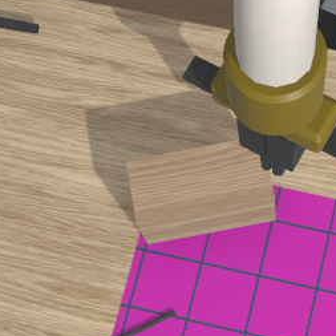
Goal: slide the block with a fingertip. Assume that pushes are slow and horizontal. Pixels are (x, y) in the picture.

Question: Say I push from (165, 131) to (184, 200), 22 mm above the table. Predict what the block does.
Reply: It slides, and turns counterclockwise by about 40° (seen from above).
